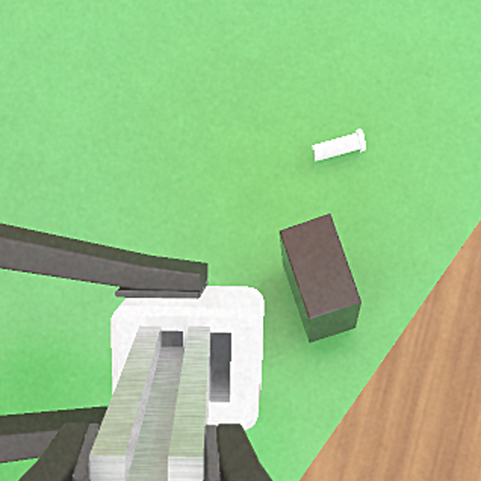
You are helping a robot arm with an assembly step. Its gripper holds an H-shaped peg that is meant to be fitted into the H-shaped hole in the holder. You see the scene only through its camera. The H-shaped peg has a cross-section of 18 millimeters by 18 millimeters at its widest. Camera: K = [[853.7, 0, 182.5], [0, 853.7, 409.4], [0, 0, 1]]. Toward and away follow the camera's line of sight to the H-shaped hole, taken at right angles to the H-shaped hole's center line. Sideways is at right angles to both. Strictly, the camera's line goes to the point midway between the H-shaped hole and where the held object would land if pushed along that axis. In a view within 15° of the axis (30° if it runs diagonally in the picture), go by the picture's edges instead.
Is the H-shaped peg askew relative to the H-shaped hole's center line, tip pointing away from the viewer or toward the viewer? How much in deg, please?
2.0 degrees away
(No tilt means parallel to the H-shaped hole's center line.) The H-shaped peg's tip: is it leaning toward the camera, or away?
away
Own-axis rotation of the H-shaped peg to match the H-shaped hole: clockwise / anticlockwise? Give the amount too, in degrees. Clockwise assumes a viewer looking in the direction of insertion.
0.0 degrees
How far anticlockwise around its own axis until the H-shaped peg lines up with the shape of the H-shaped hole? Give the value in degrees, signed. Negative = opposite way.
0.0
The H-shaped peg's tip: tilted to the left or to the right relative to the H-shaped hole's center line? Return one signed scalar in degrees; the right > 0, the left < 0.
-3.8
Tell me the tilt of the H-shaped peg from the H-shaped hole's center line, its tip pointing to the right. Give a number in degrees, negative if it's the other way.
-3.8
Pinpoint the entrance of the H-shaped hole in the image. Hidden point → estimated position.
(194, 366)
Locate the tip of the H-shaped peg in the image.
(174, 360)
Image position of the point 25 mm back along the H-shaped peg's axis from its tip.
(169, 390)
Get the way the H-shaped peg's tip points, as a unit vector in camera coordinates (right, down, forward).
[0.04, -0.33, 0.94]
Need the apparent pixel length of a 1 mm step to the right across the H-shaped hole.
3.9
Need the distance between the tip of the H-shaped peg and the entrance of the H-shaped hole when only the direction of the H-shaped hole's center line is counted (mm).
0.8
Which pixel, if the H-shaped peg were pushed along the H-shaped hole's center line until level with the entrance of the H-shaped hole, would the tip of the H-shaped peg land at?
(175, 359)
